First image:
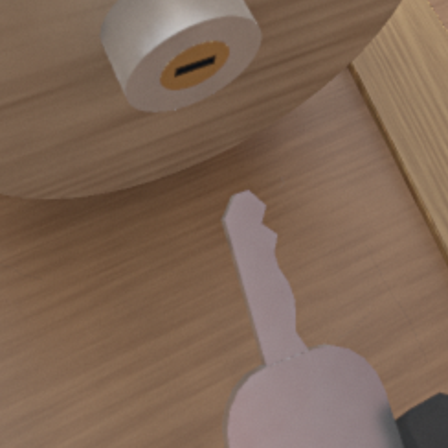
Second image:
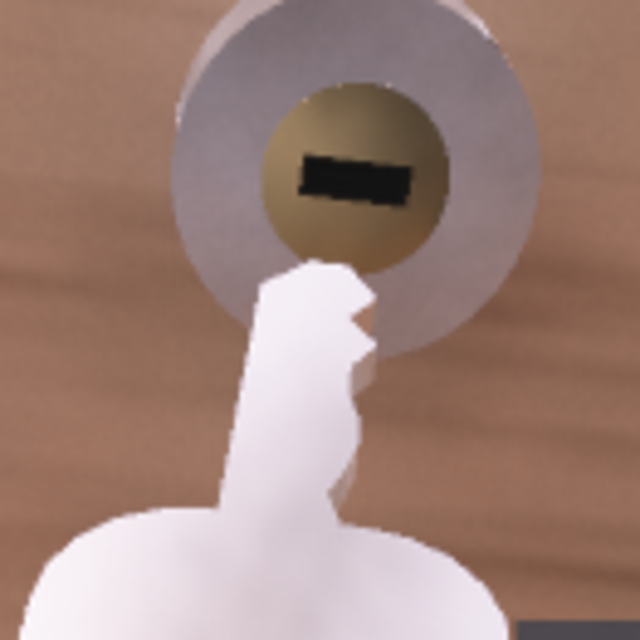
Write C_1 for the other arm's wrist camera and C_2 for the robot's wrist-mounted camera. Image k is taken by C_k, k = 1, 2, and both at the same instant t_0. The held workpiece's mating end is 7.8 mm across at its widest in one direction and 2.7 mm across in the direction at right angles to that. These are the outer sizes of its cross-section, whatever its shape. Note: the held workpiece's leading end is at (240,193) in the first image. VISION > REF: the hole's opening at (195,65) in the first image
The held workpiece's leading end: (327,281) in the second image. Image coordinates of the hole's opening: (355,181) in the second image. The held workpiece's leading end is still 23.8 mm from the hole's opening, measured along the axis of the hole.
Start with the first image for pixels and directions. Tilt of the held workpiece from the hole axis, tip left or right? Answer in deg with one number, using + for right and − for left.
11

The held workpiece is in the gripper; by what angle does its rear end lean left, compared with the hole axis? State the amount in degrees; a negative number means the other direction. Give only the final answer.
11

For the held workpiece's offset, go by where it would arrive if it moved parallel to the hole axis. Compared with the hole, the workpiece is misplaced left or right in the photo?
Left

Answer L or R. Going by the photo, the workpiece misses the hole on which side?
L

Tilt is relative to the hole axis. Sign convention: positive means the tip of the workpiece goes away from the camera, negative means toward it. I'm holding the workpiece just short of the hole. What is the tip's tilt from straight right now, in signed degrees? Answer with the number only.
-18

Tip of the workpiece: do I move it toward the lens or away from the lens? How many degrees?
Away from the lens, 18°

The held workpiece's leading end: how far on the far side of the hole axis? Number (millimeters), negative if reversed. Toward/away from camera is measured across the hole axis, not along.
0
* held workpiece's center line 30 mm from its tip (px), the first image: (299,398)
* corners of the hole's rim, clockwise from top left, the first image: (175,68), (216,54), (214,63), (174,77)
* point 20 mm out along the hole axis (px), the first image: (245,162)
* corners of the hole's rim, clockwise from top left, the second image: (303,153), (413,167), (407,208), (297,194)
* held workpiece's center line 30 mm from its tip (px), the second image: (273,615)
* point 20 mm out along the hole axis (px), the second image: (371,252)
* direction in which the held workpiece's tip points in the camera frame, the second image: [0.12, -0.76, 0.64]
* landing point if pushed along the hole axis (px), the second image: (314,193)
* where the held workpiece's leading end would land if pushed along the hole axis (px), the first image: (180,74)

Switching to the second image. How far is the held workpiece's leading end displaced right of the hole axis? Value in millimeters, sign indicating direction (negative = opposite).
-3
